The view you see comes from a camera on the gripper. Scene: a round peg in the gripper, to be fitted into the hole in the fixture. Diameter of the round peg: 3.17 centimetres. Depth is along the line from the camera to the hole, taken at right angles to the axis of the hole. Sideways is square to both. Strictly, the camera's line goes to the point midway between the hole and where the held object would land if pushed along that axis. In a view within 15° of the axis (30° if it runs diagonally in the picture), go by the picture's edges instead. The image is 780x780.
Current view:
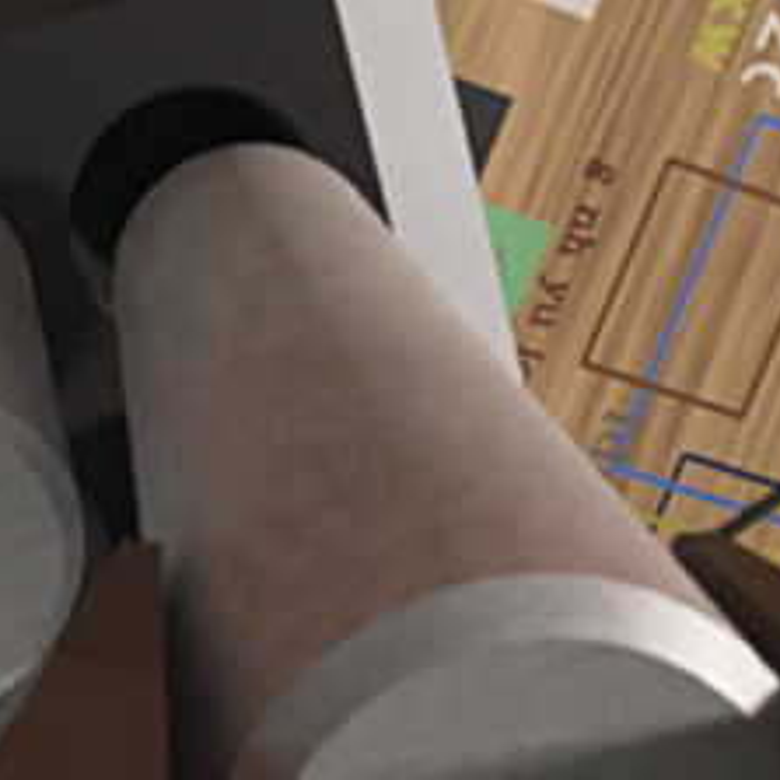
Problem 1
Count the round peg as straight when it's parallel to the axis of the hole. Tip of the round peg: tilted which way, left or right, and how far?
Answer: 2° to the right
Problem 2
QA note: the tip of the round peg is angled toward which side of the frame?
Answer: Right
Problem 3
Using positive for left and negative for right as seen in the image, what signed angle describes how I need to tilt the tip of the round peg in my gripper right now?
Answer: 2°
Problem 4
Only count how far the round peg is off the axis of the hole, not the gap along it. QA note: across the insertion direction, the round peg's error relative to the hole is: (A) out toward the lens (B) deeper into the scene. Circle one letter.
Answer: B
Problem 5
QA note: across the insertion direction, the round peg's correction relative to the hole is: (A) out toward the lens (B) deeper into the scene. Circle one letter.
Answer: A
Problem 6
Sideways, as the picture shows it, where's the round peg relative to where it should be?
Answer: Too far right
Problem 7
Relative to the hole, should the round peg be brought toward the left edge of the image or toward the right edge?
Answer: It should be brought toward the left edge.
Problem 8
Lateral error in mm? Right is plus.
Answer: 2 mm
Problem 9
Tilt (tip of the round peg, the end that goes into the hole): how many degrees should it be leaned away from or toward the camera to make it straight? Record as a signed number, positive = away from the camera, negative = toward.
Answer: -7°
